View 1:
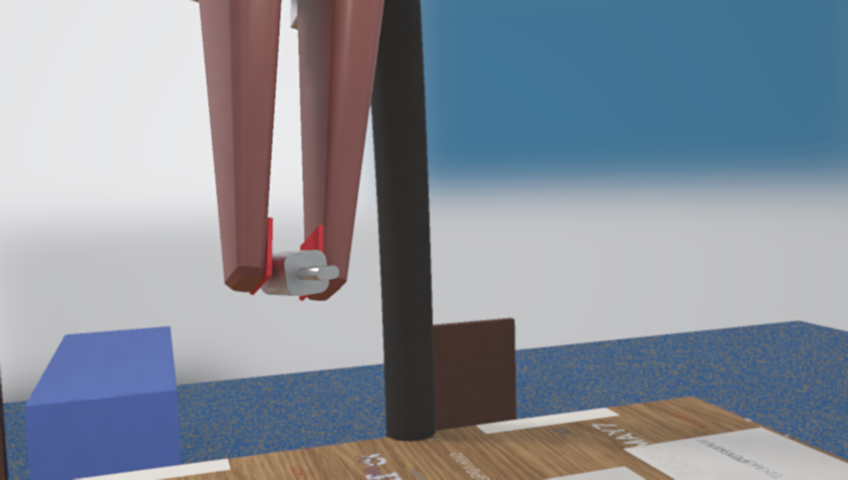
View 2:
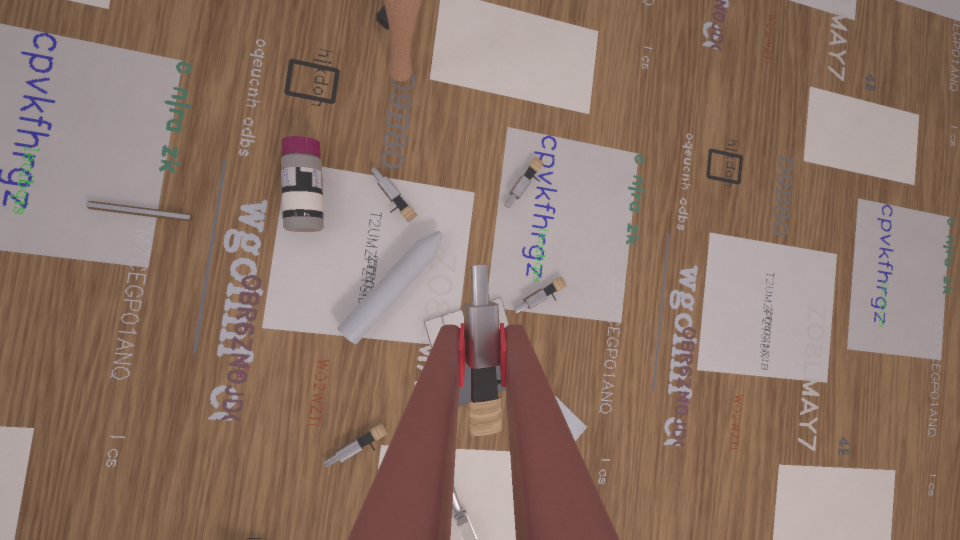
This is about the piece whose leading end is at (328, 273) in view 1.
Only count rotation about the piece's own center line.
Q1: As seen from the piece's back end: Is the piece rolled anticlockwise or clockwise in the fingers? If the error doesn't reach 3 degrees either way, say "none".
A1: clockwise
